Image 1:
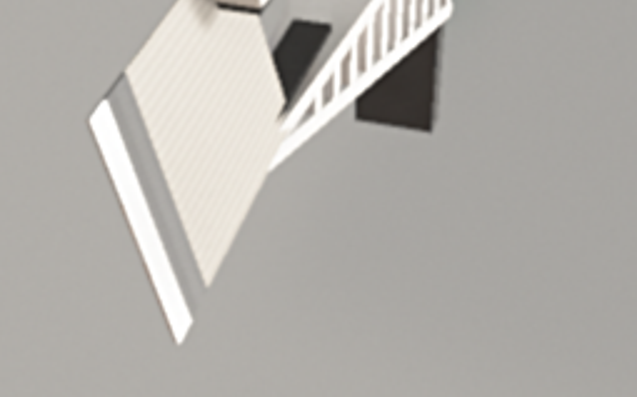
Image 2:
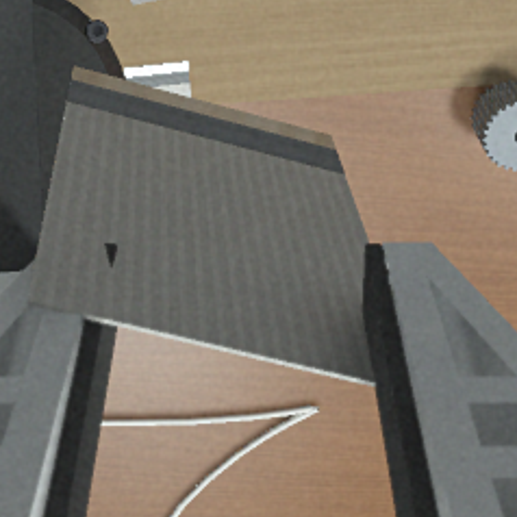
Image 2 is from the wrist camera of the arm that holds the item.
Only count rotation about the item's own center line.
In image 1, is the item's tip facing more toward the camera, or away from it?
toward
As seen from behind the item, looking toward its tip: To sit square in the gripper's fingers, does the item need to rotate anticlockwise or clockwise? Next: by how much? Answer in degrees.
17 deg anticlockwise
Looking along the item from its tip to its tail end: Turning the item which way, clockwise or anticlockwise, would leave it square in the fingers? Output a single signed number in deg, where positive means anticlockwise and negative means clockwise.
-17
